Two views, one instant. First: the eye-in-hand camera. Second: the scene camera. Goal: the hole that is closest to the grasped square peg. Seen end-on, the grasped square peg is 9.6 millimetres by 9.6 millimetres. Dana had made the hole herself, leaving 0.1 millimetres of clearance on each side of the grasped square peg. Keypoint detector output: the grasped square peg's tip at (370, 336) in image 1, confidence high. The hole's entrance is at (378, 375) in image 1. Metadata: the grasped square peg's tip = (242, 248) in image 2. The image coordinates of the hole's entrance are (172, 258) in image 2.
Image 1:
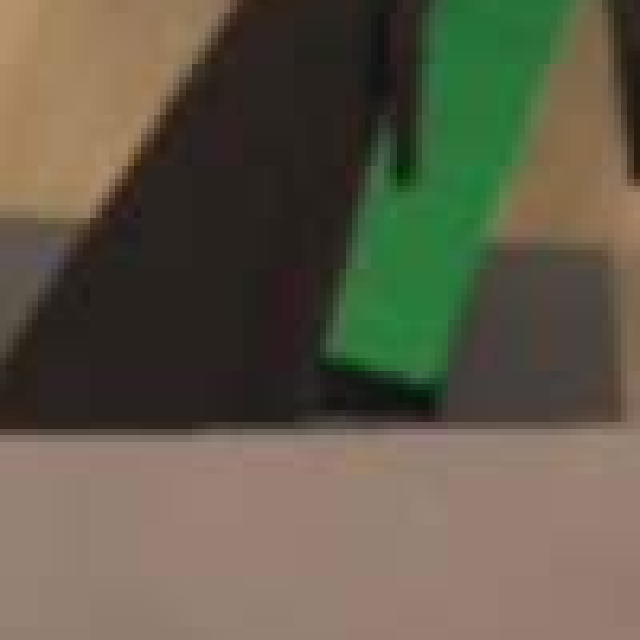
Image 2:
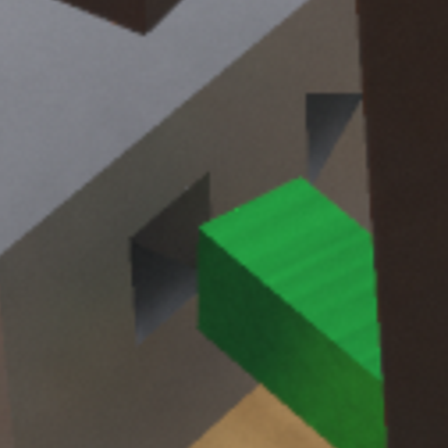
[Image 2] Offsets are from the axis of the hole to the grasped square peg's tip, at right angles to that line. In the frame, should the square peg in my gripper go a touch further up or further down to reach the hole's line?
down

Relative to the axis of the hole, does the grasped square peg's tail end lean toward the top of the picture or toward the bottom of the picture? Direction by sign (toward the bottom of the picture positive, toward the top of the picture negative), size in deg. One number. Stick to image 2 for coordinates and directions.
14

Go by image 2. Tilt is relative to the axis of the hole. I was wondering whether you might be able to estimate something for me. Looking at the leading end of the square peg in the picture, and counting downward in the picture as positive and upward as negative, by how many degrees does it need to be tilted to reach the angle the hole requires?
+14°

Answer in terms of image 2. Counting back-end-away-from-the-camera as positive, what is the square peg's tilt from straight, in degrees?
-8 degrees

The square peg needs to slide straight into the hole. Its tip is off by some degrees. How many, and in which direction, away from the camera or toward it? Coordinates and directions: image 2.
8 degrees, away from the camera.

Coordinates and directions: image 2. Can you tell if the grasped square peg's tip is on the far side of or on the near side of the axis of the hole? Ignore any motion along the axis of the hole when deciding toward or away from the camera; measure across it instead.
Near side

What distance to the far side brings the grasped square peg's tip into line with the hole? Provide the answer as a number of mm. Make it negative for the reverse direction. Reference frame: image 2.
2
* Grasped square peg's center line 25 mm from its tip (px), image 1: (472, 54)
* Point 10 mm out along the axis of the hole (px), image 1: (384, 269)
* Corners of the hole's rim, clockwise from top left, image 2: (128, 238), (208, 171), (215, 277), (136, 345)
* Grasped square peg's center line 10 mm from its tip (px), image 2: (328, 320)
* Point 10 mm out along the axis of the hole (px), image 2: (281, 305)
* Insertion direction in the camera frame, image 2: [-0.83, -0.40, 0.39]
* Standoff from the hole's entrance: 6 mm
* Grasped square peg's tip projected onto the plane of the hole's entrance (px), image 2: (176, 220)
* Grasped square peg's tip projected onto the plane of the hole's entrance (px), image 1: (366, 401)
